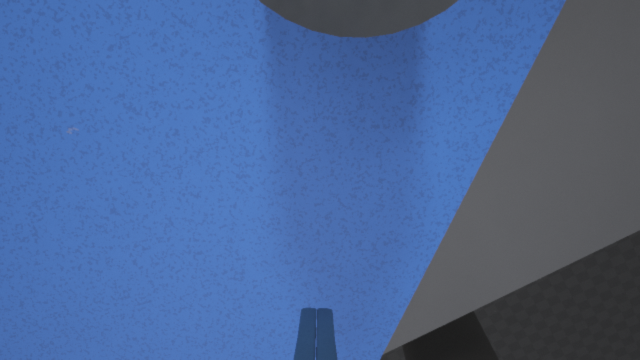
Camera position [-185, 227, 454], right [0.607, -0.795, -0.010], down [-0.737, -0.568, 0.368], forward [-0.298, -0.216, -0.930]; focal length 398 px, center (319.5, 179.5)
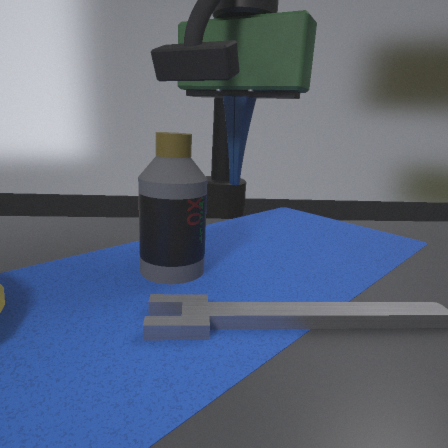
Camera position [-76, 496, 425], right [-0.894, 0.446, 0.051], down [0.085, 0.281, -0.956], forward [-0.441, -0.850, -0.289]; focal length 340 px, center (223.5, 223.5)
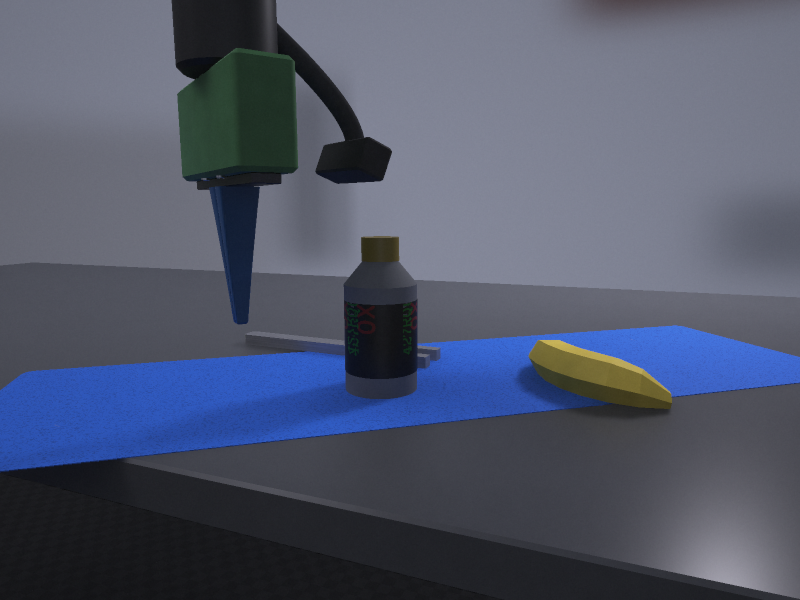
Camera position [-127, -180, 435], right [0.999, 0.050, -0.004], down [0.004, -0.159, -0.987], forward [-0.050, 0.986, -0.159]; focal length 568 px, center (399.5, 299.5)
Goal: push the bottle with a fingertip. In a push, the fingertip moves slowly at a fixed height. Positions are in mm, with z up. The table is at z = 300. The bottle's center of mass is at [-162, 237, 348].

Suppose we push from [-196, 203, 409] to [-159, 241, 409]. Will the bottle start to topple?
Yes
